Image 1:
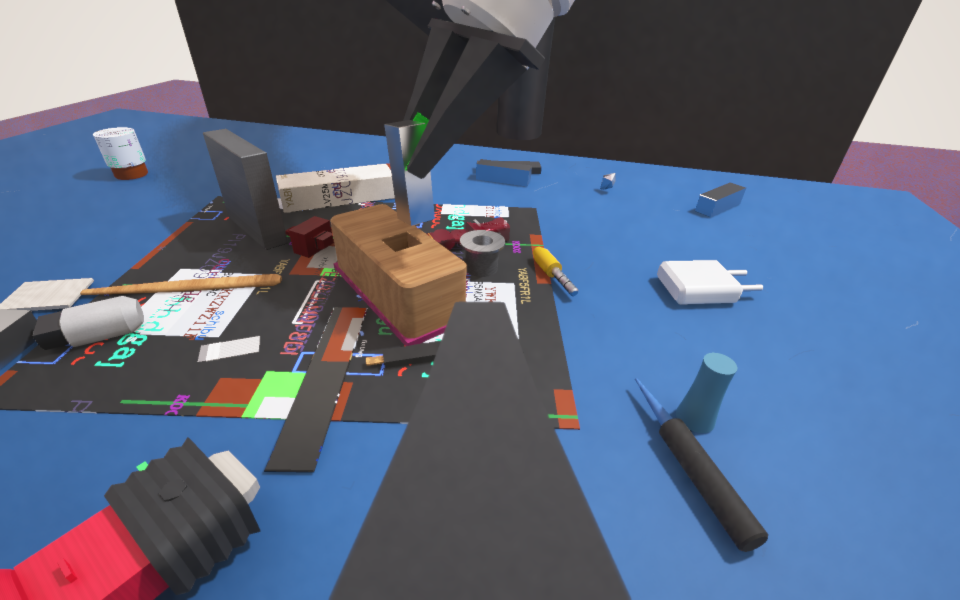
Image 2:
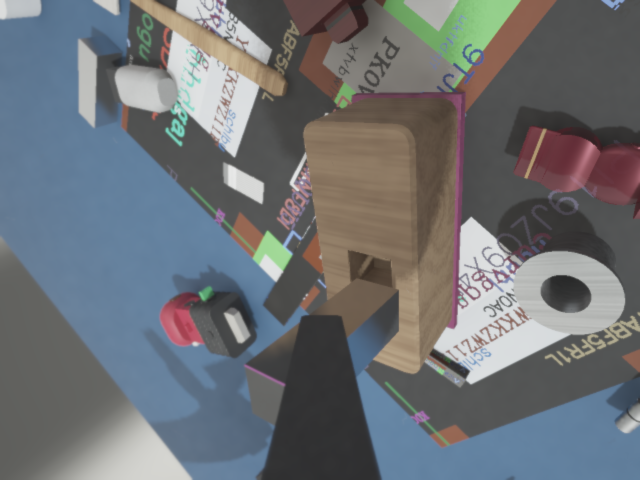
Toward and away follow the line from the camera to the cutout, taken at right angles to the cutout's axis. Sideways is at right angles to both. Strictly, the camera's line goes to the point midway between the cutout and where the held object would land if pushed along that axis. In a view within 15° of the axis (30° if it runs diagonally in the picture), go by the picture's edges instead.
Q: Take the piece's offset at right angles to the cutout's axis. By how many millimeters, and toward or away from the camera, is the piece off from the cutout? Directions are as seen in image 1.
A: 3.7 mm away from the camera.
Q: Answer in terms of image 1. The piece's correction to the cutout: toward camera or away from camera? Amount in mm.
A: Toward camera, 3.7 mm.
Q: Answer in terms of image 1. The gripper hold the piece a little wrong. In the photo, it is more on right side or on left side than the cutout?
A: Right side
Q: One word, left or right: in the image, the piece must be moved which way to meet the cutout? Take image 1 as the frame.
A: left
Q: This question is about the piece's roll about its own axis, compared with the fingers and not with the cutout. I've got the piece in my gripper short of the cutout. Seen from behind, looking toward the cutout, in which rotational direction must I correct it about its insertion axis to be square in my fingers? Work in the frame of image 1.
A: Clockwise
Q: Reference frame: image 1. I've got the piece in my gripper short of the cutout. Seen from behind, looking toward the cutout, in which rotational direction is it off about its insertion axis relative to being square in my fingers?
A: Counter-clockwise
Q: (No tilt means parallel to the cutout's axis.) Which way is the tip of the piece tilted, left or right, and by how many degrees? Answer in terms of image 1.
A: Right, 4 degrees
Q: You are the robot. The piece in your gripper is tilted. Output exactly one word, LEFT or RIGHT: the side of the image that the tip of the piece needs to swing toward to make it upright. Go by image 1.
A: LEFT
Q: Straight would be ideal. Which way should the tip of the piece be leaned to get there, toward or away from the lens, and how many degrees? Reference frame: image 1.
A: Away from the lens, 6°
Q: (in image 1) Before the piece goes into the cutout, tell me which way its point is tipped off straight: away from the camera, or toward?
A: Toward
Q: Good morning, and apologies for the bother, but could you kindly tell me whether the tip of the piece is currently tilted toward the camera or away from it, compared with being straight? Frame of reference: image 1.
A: Toward
